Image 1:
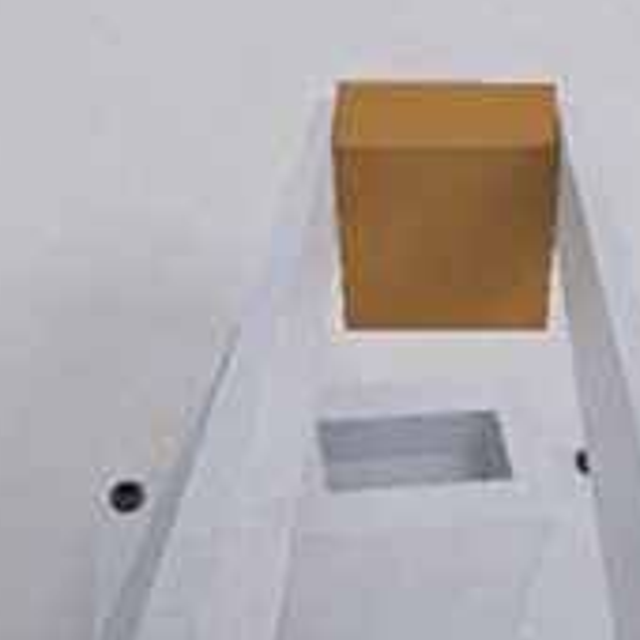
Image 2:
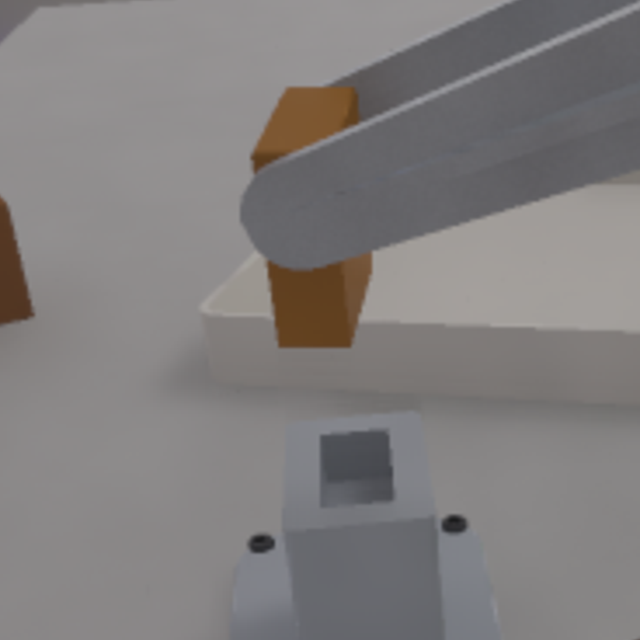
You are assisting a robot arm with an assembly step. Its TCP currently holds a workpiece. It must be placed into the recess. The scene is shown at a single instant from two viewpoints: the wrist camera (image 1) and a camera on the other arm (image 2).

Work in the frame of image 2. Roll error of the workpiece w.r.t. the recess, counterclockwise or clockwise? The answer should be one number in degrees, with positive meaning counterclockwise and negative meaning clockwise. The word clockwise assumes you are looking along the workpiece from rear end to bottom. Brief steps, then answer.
Across its bottom, its midline runs from x=296, y=308 to x=360, y=308
Matched to the recess, that would run from x=295, y=311 to x=360, y=305
So it's rolled about 10° clockwise
=> -10
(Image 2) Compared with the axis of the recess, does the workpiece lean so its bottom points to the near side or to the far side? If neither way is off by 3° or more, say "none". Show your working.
Bottom at x=328, y=308
30 mm back along its center line: x=308, y=137
If it were straight, that would be at x=307, y=130
The difference has a component of 6.3 px to the near side
At about 1.63 px/mm, that's 6.3 / 1.63 = 3.9 mm
Its rear end leans asin(3.9 / 30) = 7° that way, so its bottom points to the far side
=> Far side
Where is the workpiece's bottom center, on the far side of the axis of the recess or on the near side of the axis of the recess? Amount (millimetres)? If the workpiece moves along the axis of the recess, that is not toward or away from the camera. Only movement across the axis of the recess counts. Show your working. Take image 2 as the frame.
Image 2: bottom at x=328, y=308, recess at x=356, y=466
Image 1: bottom at x=446, y=300, recess at x=414, y=449
Let g be the gap along the axis, d the offset away from image 2's camera, and s the offset to the right in image 2
s ≈ -1.8 mm
In image 2 it looks 27.0 mm out along the axis: 0.88 g + 0.47 d = 27.0
In image 1 it looks 0.6 mm across the axis (right is positive): 0.94 d + 0.33 s = 0.6
Solving: g = 30.0 mm, d = 1.3 mm
=> Far side, 1.3 mm
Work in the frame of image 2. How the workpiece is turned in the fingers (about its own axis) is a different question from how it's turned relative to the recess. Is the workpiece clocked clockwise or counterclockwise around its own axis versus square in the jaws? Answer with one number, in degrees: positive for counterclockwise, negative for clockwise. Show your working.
Across its bottom, its midline runs from x=296, y=308 to x=360, y=308
Square in the fingers, that would run from x=296, y=308 to x=360, y=308
So it's rolled about 0°
=> 0
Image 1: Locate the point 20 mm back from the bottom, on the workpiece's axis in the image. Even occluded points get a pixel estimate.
x=446, y=192
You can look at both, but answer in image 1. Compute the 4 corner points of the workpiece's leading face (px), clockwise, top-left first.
x=352, y=270, x=539, y=270, x=543, y=331, x=348, y=330
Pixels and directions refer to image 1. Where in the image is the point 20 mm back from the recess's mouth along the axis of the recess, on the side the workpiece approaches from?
x=430, y=360
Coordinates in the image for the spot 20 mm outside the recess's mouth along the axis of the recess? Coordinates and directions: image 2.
x=344, y=364
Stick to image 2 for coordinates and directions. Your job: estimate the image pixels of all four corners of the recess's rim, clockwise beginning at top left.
x=319, y=434, x=388, y=428, x=396, y=501, x=320, y=508
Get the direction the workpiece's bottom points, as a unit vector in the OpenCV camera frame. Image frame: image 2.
[0.04, 0.79, 0.61]
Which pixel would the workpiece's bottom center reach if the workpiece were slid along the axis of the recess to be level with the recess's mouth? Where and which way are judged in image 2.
x=345, y=464
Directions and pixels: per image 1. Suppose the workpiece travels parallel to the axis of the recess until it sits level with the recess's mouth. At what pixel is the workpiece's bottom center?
x=420, y=439
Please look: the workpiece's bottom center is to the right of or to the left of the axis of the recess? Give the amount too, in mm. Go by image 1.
Right, 0.6 mm
